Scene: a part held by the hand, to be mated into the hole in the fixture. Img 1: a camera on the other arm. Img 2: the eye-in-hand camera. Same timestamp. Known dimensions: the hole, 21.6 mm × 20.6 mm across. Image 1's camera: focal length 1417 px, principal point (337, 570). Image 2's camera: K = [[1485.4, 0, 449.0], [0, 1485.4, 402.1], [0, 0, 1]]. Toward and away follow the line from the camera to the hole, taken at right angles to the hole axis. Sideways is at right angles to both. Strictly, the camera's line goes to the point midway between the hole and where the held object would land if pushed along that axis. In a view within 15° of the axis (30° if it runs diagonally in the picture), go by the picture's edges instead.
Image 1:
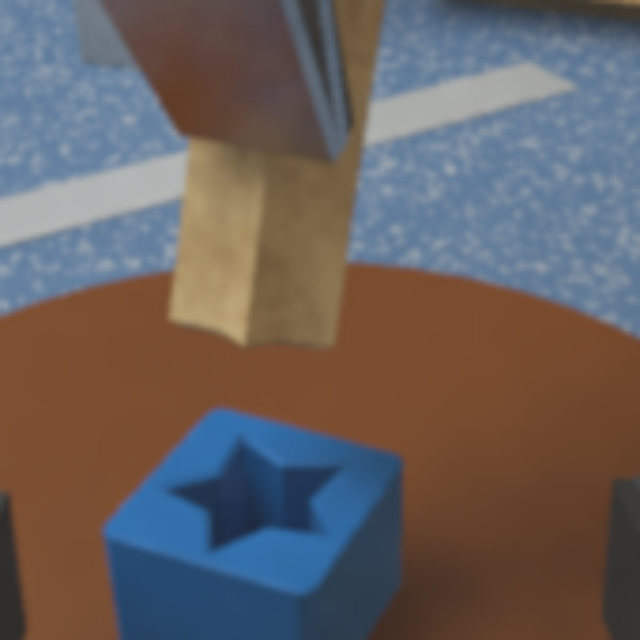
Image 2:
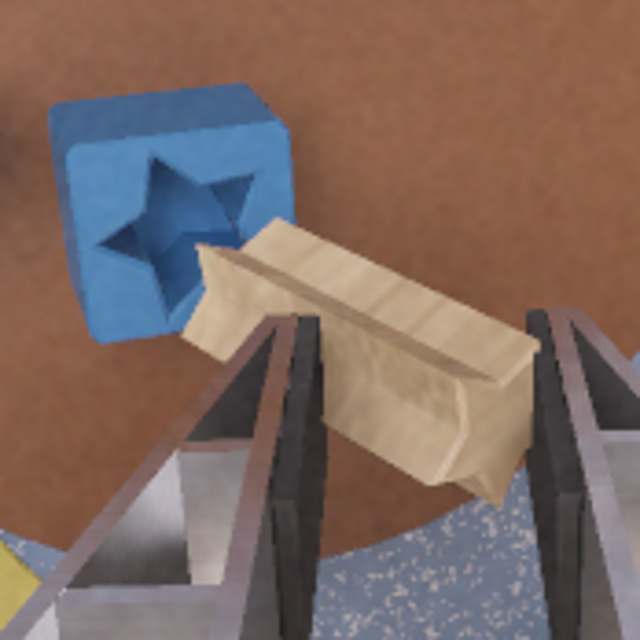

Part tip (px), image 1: (254, 332)
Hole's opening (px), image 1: (257, 491)
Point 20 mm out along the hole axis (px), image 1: (249, 345)
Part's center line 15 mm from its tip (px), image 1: (272, 192)
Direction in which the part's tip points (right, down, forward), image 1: [-0.15, 0.92, 0.37]
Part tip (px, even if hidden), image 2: (240, 289)
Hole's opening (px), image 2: (189, 235)
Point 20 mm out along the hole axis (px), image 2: (223, 293)
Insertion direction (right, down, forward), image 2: [-0.35, -0.43, 0.83]
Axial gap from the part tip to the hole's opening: 20 mm
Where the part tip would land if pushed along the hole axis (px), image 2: (204, 230)
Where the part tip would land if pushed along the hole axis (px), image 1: (262, 482)
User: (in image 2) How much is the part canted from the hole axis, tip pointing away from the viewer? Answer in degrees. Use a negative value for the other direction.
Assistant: -9.3
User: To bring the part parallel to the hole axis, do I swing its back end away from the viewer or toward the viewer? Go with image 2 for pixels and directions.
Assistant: Toward
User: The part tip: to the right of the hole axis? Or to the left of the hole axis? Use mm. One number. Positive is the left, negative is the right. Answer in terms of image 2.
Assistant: -2
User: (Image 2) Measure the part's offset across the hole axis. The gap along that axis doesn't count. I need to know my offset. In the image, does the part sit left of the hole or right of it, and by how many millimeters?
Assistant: Right of it, 2 mm
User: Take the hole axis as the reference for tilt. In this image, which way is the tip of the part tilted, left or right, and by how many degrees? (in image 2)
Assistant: Left, 18.7 degrees
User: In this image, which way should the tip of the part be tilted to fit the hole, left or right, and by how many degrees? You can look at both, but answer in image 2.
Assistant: Right, 18.7 degrees
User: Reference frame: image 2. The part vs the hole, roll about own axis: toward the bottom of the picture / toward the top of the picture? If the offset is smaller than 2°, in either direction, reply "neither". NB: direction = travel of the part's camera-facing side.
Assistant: Down
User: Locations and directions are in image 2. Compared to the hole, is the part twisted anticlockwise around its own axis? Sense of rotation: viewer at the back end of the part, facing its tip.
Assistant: Yes
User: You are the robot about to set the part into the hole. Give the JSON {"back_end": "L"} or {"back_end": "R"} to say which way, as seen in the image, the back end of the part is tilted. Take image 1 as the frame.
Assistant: {"back_end": "R"}
